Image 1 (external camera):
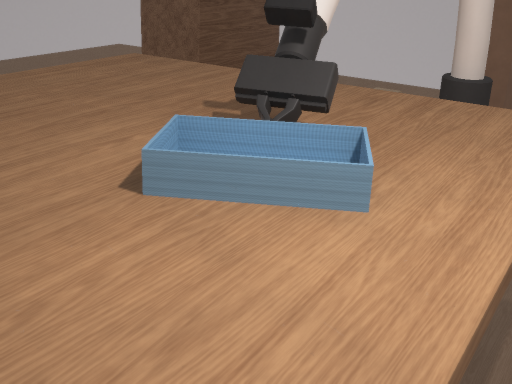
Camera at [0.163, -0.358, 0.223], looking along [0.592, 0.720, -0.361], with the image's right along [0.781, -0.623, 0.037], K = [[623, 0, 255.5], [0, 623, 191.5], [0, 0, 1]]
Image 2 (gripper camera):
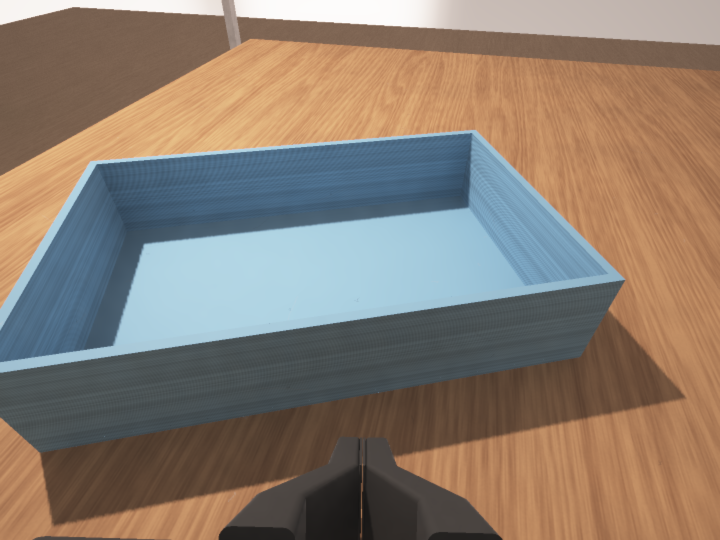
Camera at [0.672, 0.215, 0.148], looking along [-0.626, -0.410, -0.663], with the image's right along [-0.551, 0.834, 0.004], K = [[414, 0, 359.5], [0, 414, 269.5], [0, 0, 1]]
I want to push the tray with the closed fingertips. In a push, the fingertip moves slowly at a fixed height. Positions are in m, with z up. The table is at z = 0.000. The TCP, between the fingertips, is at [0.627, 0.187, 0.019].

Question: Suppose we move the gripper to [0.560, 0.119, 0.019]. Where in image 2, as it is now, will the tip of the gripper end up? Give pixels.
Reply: [319, 268]

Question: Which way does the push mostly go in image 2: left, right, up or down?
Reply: up

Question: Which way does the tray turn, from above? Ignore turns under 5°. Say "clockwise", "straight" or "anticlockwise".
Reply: straight
